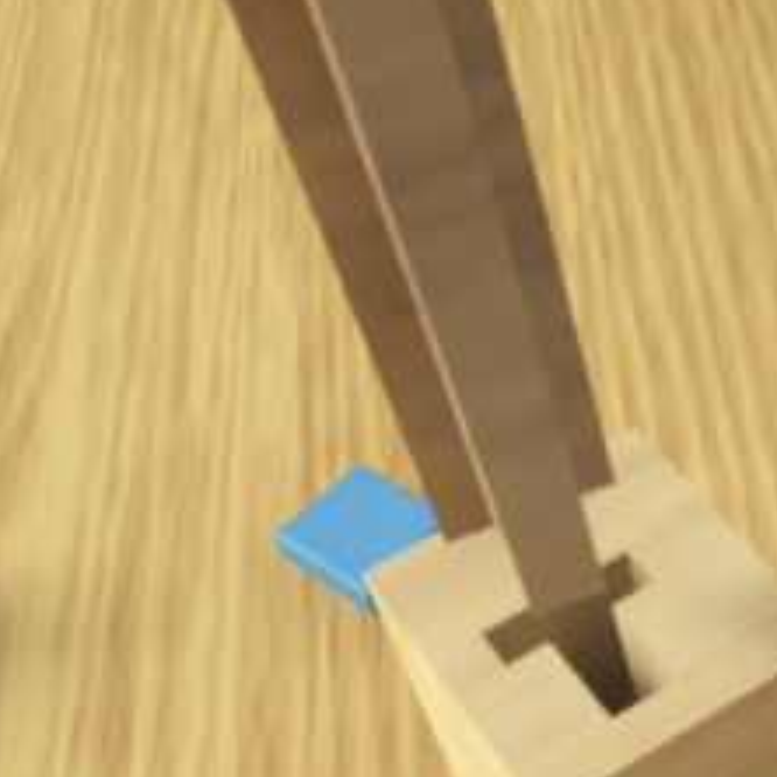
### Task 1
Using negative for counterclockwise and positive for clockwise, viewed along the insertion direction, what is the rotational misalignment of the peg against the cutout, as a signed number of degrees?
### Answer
+13°
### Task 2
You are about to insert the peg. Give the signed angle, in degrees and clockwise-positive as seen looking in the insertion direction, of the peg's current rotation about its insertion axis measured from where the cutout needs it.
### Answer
+13°
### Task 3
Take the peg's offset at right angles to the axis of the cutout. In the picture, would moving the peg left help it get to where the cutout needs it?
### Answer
No
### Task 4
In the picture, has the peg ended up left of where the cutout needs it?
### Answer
Yes
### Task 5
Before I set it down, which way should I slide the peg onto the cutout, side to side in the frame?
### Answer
Right
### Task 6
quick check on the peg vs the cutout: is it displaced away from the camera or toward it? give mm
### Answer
away from the camera, 3.2 mm
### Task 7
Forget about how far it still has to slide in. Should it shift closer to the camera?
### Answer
Yes
